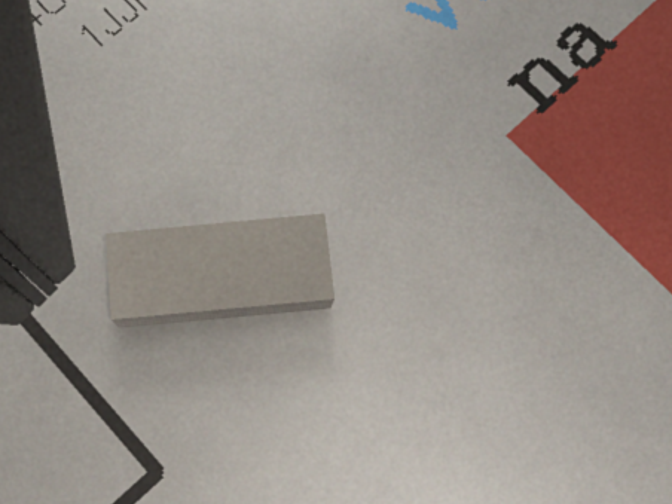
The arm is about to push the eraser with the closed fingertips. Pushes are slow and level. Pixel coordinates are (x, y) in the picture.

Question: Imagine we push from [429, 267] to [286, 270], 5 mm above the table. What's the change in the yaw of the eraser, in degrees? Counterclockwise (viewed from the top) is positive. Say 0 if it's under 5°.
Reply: 0
